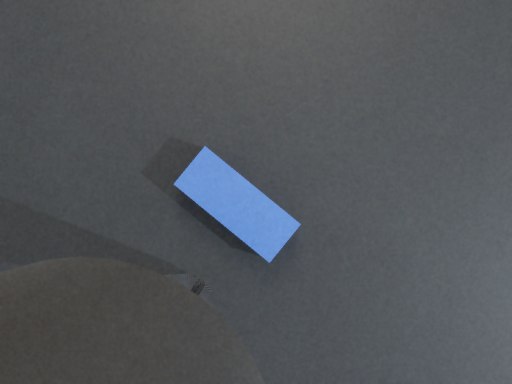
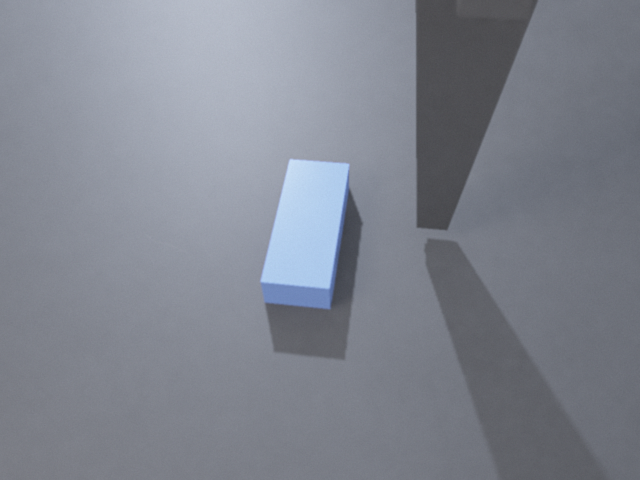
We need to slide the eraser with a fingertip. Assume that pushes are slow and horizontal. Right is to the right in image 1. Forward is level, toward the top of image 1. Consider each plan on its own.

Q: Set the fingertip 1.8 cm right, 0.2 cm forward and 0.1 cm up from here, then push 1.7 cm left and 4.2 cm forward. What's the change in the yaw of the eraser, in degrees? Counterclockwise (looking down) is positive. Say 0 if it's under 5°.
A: -15

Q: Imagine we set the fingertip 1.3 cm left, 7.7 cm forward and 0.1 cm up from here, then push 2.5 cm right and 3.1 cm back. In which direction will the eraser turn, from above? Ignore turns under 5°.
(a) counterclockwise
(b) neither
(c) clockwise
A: b

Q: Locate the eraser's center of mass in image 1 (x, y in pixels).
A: (237, 204)

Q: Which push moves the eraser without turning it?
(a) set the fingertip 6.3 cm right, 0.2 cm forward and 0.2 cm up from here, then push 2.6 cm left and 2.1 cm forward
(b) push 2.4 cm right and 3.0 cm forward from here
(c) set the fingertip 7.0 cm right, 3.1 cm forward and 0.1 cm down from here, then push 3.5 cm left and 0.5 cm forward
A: (a)

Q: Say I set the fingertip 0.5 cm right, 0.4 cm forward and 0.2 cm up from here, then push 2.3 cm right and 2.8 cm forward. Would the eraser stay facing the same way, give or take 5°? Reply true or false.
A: false

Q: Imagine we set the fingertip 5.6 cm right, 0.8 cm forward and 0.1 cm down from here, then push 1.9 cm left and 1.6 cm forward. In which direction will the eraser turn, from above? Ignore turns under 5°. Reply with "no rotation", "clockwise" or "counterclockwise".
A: no rotation
